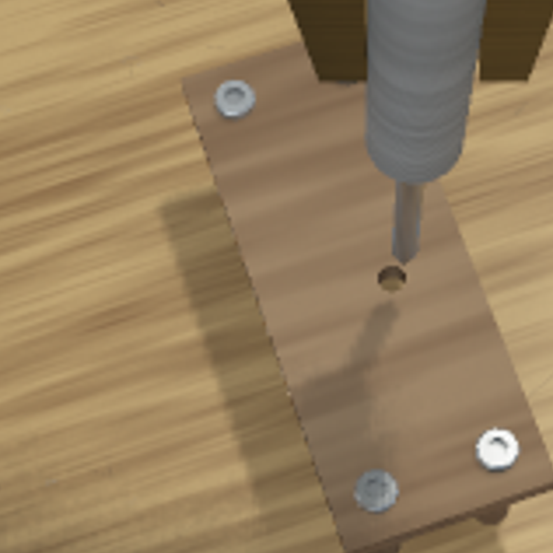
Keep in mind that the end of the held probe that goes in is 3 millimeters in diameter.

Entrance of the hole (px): [392, 278]
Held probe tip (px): [403, 263]
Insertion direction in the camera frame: [0.00, 0.33, 0.94]
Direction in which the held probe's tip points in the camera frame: [-0.04, 0.27, 0.96]
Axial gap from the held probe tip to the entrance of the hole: 6.3 mm
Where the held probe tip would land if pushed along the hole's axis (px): [403, 285]

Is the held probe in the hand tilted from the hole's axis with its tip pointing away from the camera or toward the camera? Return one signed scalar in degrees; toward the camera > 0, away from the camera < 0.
-4

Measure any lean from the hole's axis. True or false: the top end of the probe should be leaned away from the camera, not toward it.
True

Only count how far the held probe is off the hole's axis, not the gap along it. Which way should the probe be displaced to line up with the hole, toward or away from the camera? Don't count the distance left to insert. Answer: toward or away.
away

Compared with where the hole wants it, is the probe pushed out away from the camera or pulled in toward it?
Pulled in

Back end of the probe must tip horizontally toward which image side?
Left
